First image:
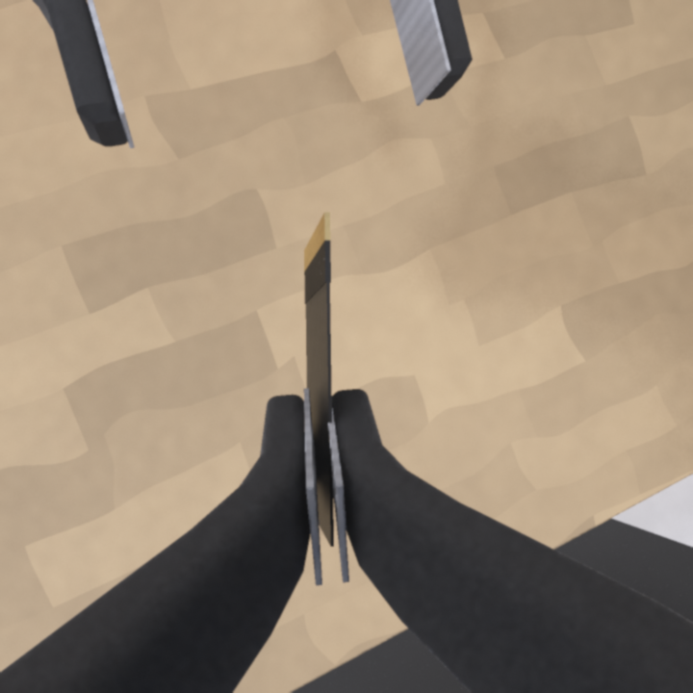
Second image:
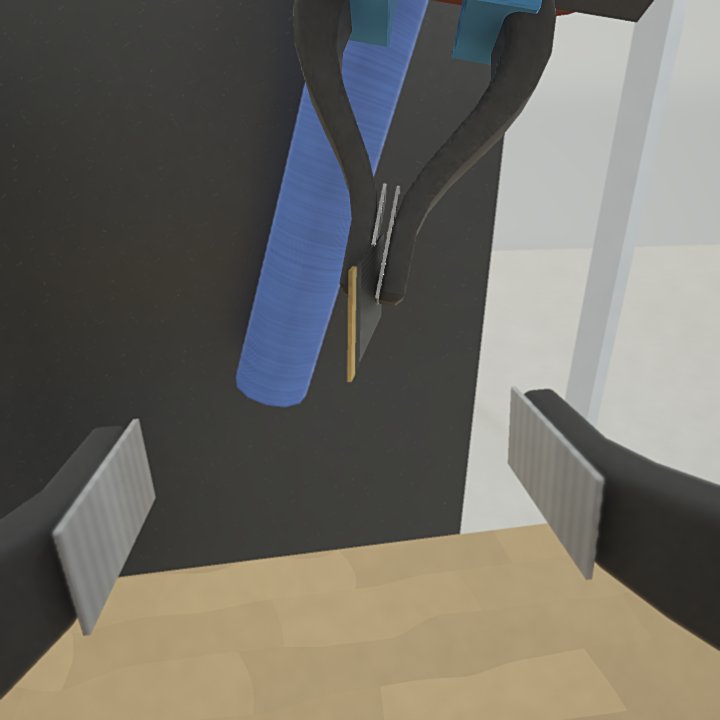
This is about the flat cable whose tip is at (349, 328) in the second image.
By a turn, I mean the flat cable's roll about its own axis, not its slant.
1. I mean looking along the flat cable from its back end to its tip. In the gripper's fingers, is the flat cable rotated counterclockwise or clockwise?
clockwise
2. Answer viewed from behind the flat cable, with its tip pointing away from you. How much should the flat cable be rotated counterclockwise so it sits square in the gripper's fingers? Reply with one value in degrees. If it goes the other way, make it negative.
+8
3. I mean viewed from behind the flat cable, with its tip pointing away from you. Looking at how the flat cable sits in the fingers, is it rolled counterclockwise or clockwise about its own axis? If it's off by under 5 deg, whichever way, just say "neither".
clockwise
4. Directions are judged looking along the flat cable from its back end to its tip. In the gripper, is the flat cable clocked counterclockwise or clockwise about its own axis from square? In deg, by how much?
clockwise, 8 deg
